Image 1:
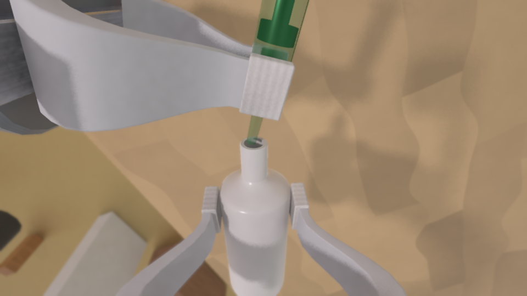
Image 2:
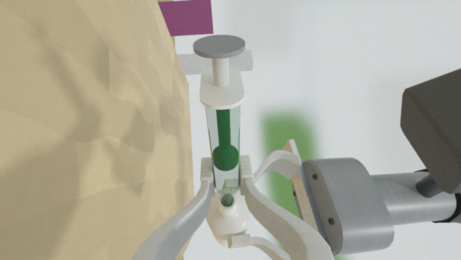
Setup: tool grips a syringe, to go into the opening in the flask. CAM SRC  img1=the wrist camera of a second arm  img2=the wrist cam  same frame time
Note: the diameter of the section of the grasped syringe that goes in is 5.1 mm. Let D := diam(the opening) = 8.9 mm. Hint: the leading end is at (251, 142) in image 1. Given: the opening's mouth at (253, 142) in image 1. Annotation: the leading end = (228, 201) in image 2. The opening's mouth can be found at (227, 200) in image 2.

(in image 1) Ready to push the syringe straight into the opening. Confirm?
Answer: Not yet. Swing the syringe's back end 13° to the left, pivoting on its leading end. Then push it straight in.
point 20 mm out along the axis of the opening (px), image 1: (252, 99)
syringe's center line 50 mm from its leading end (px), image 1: (281, 15)
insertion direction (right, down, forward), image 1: [0.01, 0.85, 0.53]
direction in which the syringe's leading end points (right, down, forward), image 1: [-0.22, 0.83, 0.52]
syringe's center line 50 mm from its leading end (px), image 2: (225, 150)
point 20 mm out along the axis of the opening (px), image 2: (226, 190)
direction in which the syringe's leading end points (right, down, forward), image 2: [0.03, 0.75, 0.67]
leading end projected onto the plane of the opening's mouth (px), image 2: (228, 202)
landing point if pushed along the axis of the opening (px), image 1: (251, 143)
